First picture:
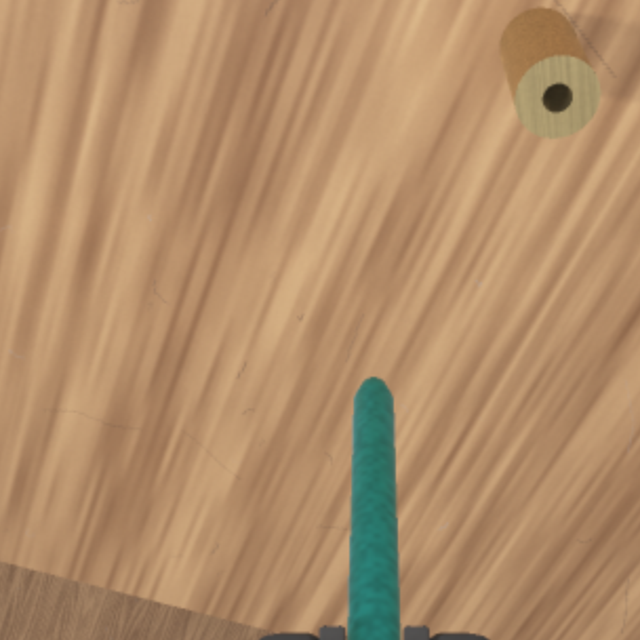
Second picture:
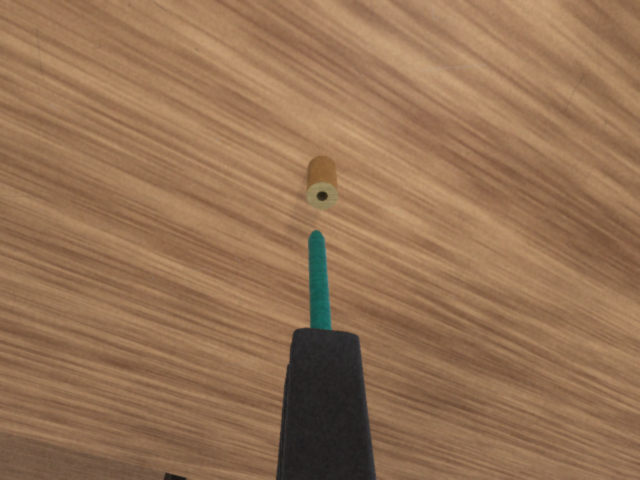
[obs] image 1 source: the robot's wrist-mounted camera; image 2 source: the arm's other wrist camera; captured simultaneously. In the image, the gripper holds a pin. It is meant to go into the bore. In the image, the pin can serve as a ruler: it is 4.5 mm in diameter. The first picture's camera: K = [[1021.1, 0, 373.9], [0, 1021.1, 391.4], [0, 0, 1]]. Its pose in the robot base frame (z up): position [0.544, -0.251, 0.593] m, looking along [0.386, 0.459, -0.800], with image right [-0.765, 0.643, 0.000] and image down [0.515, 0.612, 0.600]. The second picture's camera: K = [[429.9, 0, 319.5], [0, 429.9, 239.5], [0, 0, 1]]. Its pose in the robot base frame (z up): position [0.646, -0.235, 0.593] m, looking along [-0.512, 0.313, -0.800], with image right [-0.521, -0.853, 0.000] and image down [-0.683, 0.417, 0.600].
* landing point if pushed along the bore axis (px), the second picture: (317, 129)
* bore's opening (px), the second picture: (322, 196)
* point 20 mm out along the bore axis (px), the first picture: (576, 147)
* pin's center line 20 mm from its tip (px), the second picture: (318, 285)
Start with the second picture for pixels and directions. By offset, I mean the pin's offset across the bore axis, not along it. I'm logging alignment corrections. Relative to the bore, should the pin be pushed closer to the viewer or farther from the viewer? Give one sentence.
It should be pushed farther from the viewer.
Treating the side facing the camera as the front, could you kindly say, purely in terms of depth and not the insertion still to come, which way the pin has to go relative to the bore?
Toward the back
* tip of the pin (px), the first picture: (373, 387)
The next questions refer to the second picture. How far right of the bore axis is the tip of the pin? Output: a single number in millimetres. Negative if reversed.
-2.0
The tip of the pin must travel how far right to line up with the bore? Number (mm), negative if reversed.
2.0
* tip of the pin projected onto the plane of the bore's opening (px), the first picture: (373, 136)
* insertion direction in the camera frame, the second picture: [0.00, -0.60, 0.80]
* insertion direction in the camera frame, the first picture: [0.00, -0.60, 0.80]
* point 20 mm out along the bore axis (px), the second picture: (322, 221)
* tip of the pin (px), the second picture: (316, 234)
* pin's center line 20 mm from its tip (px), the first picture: (373, 502)
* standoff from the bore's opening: 71.7 mm
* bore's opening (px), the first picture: (557, 98)
